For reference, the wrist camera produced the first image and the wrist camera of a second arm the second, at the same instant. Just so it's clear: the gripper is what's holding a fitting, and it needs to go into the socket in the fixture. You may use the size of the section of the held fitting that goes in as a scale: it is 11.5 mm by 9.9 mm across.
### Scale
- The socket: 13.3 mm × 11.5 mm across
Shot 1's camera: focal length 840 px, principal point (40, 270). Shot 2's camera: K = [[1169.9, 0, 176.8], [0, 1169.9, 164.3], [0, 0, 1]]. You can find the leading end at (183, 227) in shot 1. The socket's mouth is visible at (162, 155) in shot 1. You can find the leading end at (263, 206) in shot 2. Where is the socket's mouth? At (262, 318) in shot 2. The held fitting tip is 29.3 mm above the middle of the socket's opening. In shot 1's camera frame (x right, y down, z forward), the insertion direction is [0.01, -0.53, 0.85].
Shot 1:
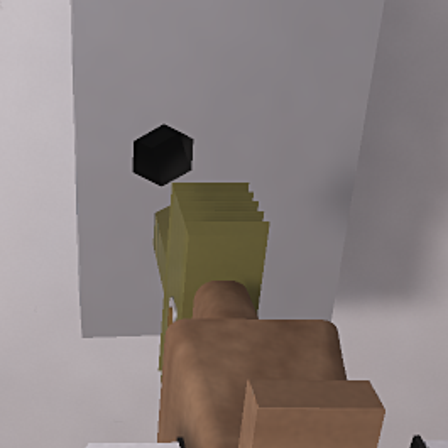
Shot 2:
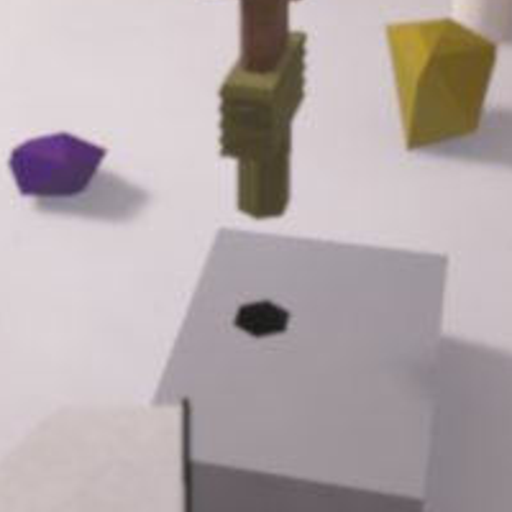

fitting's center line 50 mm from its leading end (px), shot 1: (242, 415)
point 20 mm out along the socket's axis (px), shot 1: (176, 203)
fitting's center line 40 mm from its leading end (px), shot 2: (265, 23)
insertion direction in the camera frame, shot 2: [0.03, 0.84, 0.54]
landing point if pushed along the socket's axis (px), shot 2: (262, 317)
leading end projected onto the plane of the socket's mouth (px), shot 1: (162, 154)
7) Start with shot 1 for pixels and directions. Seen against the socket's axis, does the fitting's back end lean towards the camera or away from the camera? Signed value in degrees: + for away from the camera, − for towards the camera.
-4
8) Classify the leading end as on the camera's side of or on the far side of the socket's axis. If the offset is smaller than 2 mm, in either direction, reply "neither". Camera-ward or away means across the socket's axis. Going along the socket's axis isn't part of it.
neither
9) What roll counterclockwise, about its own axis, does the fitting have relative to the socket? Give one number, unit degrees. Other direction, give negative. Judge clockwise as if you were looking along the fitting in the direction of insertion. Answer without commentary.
-2
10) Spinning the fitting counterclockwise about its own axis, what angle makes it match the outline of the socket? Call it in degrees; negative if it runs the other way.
2
